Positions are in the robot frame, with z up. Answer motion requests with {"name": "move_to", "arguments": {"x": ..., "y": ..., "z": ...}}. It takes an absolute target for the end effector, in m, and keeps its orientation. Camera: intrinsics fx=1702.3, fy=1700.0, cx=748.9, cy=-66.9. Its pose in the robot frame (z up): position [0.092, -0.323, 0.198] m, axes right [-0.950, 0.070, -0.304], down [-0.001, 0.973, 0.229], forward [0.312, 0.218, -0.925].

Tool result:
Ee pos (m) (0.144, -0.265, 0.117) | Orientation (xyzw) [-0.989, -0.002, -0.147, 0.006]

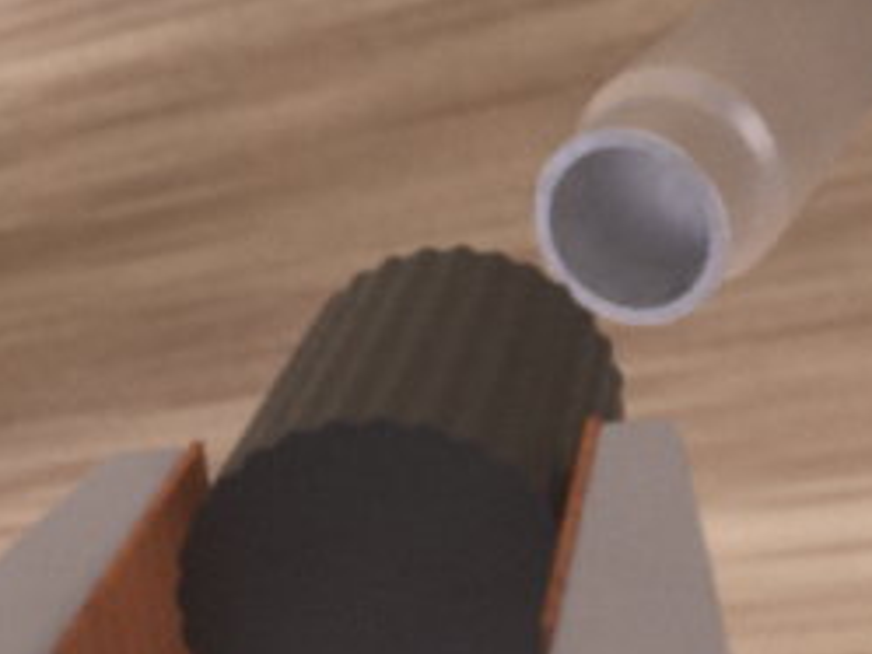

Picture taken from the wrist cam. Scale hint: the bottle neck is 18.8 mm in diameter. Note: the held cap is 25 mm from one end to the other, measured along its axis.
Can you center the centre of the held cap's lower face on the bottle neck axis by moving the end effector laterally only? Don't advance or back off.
{"name": "move_to", "arguments": {"x": 0.144, "y": -0.265, "z": 0.117}}
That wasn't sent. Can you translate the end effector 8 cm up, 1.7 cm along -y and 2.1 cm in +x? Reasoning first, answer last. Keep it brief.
Now at (0.144, -0.265, 0.117)
Move by (0.021, -0.017, 0.080)
x: 0.144 + 0.021 = 0.165
y: -0.265 - 0.017 = -0.282
z: 0.117 + 0.080 = 0.197
Final answer: {"name": "move_to", "arguments": {"x": 0.165, "y": -0.282, "z": 0.197}}
